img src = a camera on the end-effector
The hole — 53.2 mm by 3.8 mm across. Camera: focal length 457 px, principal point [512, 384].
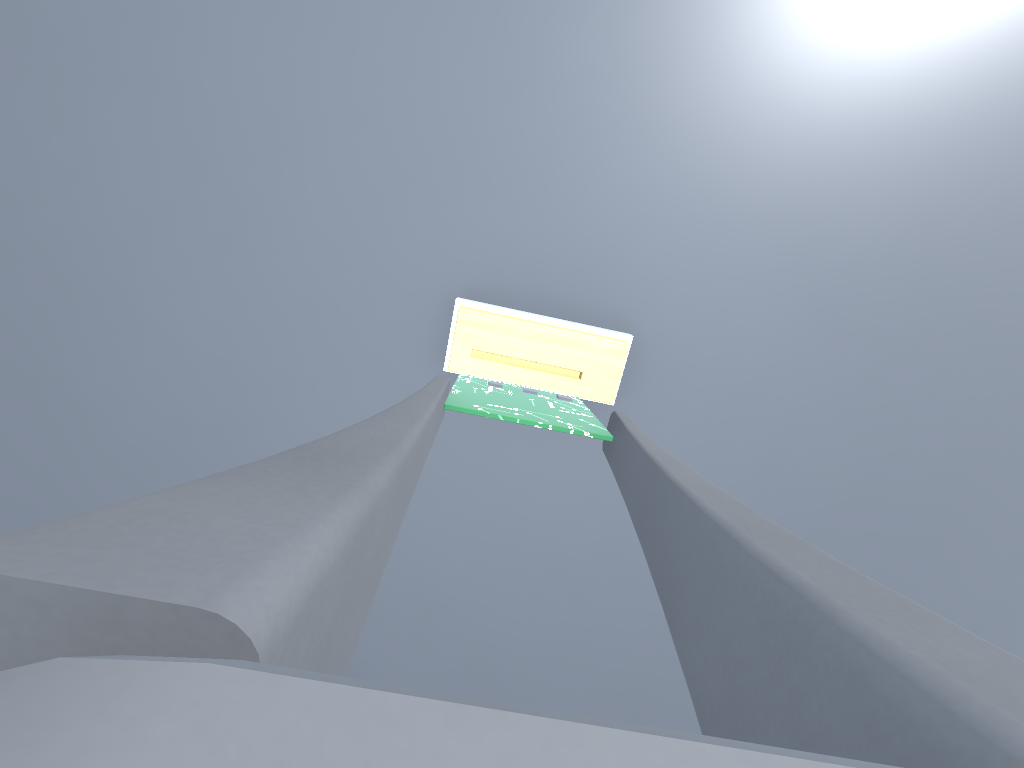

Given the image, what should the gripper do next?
Swing the held part's tail end 2° to the left and 6° toward the bottom of the picture, pivoting on its leading end. Move the held part 4.0 mm to the right and 3.7 mm toward the top of the picture. Then slide it straight in.
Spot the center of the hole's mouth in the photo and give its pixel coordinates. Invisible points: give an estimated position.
[526, 365]
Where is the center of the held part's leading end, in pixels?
[518, 386]
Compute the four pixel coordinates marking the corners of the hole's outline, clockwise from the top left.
[471, 349], [582, 372], [580, 380], [470, 357]
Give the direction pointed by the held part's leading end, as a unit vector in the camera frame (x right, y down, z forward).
[-0.04, -0.17, 0.98]
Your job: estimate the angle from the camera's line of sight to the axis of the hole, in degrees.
13
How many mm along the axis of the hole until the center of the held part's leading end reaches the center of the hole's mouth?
Unclear from nearly end-on: probably 17 to 40 mm. A look from the side would settle it.
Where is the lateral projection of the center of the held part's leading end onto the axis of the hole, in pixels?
[528, 378]
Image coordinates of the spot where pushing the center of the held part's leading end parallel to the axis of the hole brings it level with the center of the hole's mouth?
[518, 372]
